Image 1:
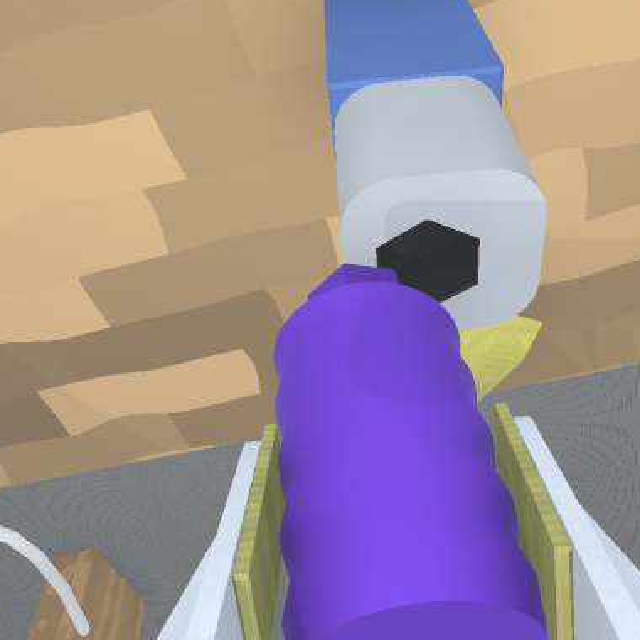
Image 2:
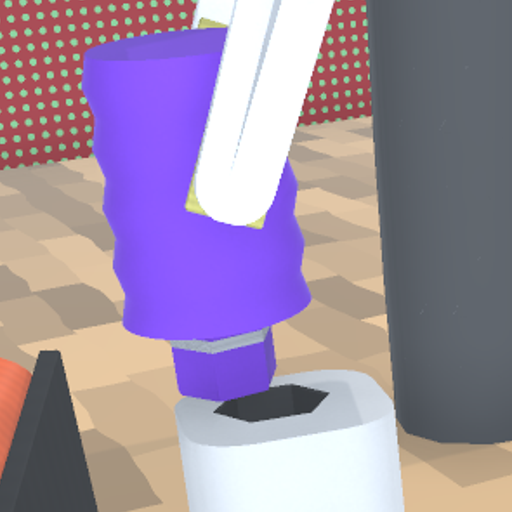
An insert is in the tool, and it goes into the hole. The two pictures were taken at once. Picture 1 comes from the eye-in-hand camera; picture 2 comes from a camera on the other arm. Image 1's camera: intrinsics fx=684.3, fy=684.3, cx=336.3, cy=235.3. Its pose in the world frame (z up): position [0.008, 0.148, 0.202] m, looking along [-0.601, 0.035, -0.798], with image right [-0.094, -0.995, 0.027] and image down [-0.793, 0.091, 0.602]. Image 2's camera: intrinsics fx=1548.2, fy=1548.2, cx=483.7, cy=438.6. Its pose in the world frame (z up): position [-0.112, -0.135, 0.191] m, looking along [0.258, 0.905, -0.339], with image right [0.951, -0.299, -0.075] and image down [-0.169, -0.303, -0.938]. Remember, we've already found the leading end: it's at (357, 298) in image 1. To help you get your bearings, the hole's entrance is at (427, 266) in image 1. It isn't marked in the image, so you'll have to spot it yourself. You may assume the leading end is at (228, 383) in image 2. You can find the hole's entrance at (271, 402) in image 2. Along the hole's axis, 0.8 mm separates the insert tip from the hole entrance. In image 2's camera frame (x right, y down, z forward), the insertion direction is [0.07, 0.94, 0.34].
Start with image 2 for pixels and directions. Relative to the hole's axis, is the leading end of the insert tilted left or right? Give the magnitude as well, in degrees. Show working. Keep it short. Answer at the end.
Leading end at (228, 383)
50 mm back along its center line: (190, 122)
If it were straight, that would be at (192, 118)
The difference has a component of 2.3 px left
At about 5.68 px/mm, that's 2.3 / 5.68 = 0.4 mm
Its tail end leans asin(0.4 / 50) = 0° that way
So: 0°

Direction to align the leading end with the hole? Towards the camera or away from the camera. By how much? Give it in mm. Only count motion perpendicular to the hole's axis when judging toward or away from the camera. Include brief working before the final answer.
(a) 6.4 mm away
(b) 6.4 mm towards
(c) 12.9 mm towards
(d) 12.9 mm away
Image 2: leading end at (228, 383), hole at (271, 402)
Image 1: leading end at (357, 298), hole at (427, 266)
Let g be the gap along the axis, d the offset away from image 2's camera, and s the offset to the right in image 2
s ≈ -7.4 mm
In image 2 it looks 4.6 mm out along the axis: 0.95 g + 0.3 d = 4.6
In image 1 it looks -14.3 mm across the axis (right is positive): -0.96 d + 0.26 s = -14.3
Solving: g = 0.8 mm, d = 12.9 mm
So: c

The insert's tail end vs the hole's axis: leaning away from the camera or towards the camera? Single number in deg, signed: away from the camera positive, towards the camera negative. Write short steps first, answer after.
If it were straight, the insert would be seen about 73° from end-on
It's seen about 69° from end-on
Its tail end leans 73 - 69 = 4° towards the camera, so its leading end points away from the camera
So: -4

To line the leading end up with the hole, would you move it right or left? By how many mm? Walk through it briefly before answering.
Leading end at (228, 383), hole at (271, 402)
Gap along the axis ≈ 0.8 mm
Pushed straight in, it lands at (229, 387)
Its miss has a component of 40.0 px left
Scale that way ≈ 5.4 px/mm
Offset = 40.0 / 5.4 = 7.4 mm
So: right, 7.4 mm

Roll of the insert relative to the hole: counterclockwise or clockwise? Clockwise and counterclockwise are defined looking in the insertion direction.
counterclockwise

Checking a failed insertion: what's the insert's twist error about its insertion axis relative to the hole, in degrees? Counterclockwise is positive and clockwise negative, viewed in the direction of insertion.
11°
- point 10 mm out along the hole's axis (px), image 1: (435, 302)
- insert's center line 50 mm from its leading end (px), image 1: (402, 552)
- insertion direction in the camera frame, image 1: [-0.03, -0.60, 0.80]
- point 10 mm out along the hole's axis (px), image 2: (265, 350)
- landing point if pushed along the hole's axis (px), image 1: (357, 295)
